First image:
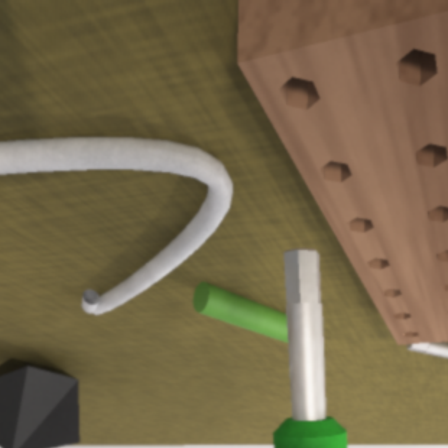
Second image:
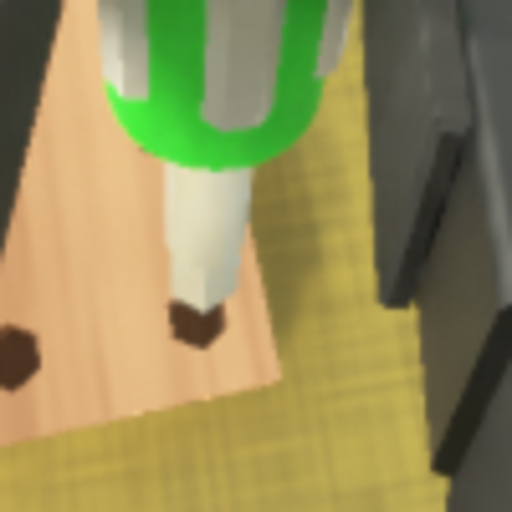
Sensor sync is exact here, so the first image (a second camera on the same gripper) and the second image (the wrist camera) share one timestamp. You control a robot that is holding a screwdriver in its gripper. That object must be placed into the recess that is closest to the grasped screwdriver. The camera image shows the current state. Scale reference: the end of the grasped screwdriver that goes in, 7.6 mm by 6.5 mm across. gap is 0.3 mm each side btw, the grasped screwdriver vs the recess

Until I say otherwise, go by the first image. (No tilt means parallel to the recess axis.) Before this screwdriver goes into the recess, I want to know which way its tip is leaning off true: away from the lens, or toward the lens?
Toward the lens

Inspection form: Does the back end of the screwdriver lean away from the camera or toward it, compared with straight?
The back end leans 16.3° away from the camera.

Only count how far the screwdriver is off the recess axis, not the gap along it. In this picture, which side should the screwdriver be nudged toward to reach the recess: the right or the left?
It should be nudged toward the left.

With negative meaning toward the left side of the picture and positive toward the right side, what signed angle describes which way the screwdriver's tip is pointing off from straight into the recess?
-4.5°

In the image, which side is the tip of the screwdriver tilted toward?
Left

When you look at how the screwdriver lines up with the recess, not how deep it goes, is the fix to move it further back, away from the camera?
No

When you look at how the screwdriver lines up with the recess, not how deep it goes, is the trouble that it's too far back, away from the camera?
Yes

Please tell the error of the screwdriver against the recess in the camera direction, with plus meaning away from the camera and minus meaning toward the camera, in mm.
+1 mm
